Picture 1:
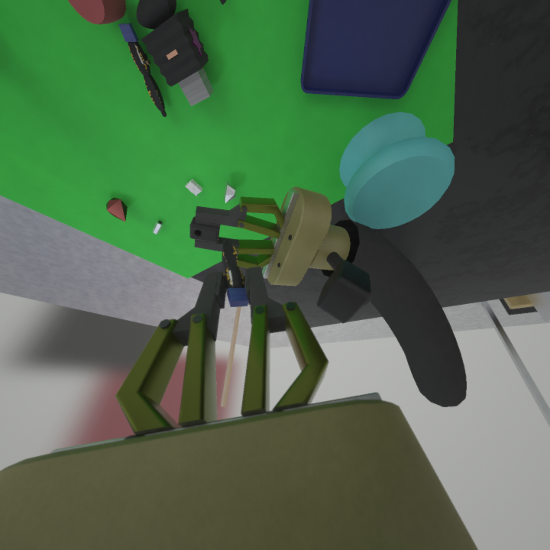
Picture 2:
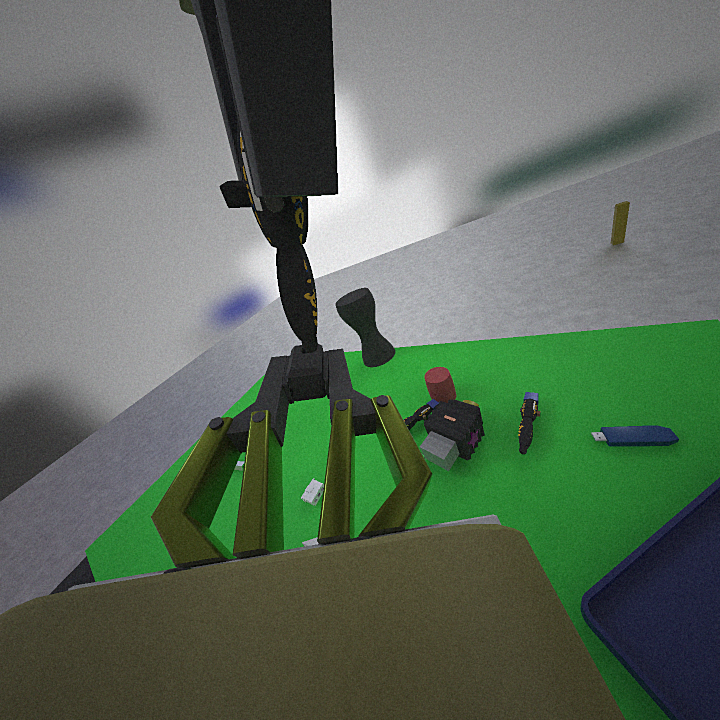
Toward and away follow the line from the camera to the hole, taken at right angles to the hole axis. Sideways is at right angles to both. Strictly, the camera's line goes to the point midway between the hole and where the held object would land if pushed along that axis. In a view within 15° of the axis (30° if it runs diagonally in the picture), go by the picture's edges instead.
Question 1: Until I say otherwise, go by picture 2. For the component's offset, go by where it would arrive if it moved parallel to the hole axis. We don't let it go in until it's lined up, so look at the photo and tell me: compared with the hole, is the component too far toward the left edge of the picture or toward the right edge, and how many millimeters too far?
Toward the right edge, 2 mm
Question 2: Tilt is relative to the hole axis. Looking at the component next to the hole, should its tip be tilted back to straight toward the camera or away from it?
Its tip should be tilted back toward the camera.
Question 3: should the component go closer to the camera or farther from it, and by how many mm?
farther from the camera, 25 mm
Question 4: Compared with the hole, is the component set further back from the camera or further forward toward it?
Further forward
